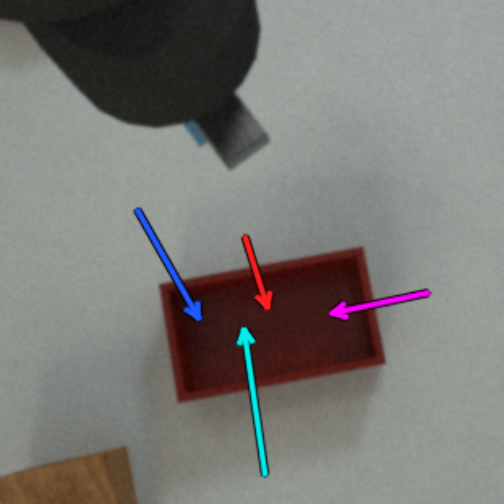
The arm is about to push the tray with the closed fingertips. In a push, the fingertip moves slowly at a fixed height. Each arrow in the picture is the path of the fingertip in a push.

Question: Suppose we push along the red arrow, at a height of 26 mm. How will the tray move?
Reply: It slides along with almost no turn.

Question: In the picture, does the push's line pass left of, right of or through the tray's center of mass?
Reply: Through it

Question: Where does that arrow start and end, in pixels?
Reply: From (245, 237) to (267, 307)
